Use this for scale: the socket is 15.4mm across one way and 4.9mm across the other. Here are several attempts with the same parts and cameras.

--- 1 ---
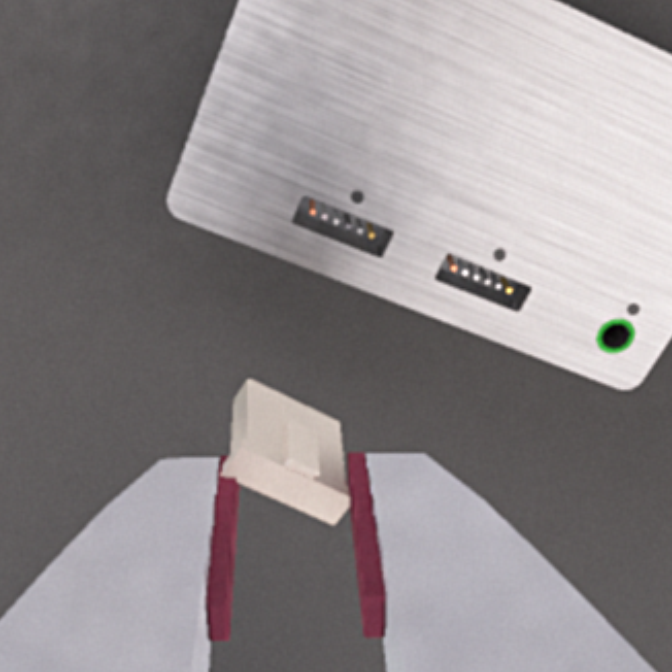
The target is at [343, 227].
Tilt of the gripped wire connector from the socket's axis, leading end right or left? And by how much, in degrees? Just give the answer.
0 degrees
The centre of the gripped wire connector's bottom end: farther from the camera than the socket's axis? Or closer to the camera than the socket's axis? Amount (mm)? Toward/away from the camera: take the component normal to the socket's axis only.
17.7 mm farther
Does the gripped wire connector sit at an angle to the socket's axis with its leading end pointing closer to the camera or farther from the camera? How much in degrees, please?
4 degrees closer
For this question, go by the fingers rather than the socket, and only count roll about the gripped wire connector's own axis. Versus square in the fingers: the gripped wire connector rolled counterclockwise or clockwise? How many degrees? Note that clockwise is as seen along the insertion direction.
32 degrees clockwise
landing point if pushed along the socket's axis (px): [285, 336]
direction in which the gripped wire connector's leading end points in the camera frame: [-0.02, -0.54, 0.84]
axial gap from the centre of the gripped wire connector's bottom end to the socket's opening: 23.9 mm

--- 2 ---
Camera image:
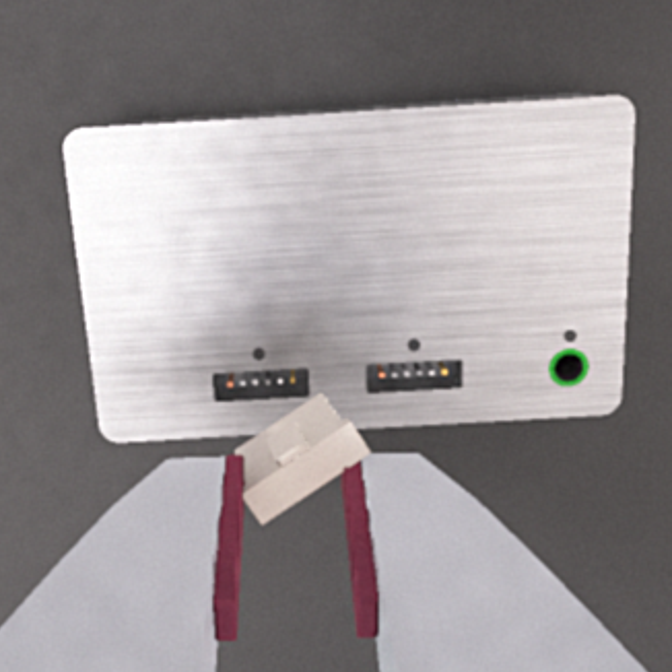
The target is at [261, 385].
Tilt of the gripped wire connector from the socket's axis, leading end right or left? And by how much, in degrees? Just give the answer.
9 degrees left
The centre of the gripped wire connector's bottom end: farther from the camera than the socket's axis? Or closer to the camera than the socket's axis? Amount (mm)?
1.4 mm farther
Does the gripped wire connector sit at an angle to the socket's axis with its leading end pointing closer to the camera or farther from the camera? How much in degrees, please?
4 degrees farther
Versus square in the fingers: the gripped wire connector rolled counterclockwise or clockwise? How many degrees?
31 degrees counterclockwise
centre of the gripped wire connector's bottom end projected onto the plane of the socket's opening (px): [286, 395]
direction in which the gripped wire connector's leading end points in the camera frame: [-0.16, -0.25, 0.96]
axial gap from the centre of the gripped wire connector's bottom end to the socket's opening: 17.2 mm

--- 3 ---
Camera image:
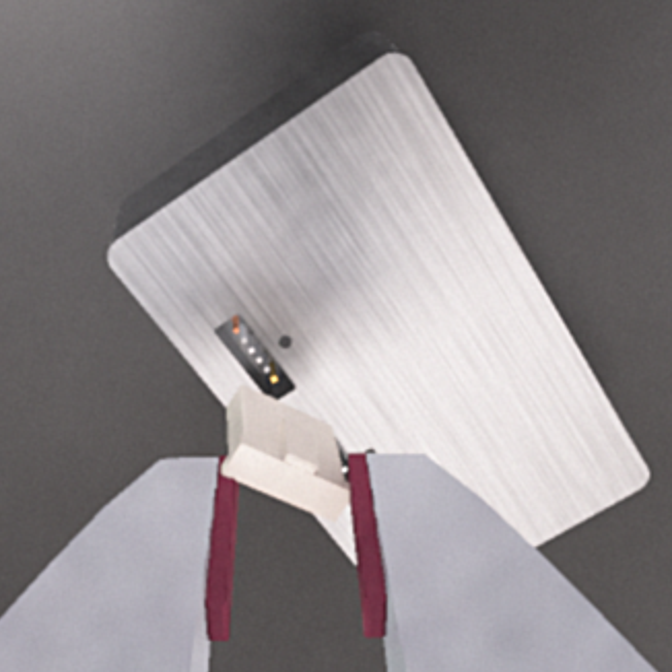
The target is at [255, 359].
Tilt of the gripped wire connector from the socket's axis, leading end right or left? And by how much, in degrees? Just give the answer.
0 degrees
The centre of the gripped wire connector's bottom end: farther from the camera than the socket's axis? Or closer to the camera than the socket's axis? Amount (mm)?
4.1 mm farther
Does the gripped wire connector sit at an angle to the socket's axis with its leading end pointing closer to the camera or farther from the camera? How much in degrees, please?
0 degrees
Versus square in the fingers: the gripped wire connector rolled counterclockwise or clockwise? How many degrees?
31 degrees clockwise
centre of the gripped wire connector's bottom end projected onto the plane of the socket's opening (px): [275, 381]
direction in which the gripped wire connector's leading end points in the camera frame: [-0.08, -0.47, 0.88]
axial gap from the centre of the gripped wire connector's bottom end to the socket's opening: 10.6 mm
